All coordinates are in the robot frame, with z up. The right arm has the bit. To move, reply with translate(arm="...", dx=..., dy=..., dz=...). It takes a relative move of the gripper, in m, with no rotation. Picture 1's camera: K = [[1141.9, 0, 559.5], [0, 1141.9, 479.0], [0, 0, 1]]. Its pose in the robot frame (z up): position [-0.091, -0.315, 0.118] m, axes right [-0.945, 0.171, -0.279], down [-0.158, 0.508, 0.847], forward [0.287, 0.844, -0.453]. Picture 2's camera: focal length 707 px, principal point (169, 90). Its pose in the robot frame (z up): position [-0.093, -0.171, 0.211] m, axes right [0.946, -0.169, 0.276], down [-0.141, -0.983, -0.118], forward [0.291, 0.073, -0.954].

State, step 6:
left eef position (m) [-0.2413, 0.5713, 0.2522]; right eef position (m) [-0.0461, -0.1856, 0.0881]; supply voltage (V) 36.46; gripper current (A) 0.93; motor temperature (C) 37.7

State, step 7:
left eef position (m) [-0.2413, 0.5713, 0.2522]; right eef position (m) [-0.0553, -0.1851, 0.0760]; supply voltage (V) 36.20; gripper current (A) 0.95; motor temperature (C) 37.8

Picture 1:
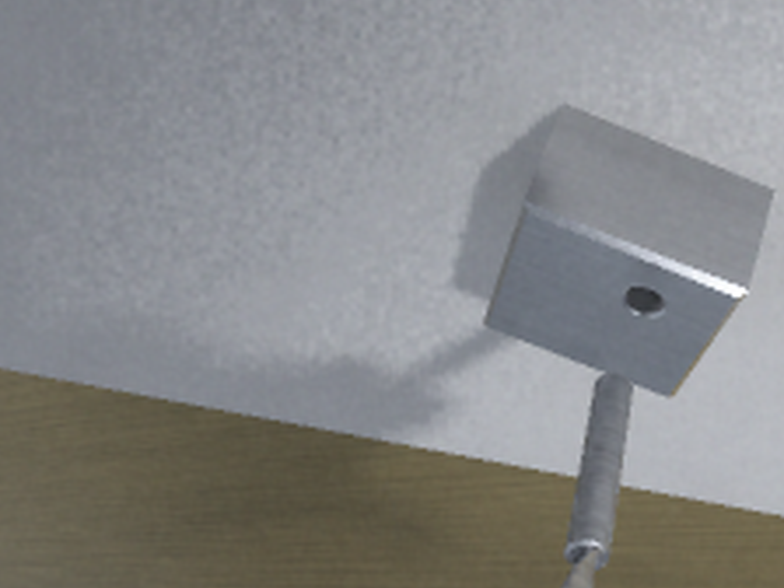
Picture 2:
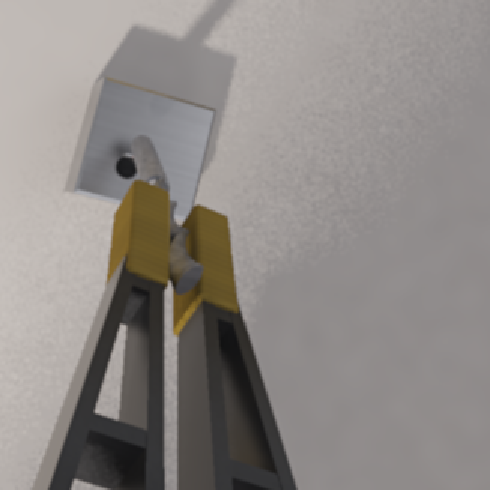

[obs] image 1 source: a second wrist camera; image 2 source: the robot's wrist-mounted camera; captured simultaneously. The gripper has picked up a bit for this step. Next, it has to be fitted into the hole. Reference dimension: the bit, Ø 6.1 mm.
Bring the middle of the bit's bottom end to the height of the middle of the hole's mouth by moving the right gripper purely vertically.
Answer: translate(arm="right", dx=0.0000, dy=0.0000, dz=-0.0125)
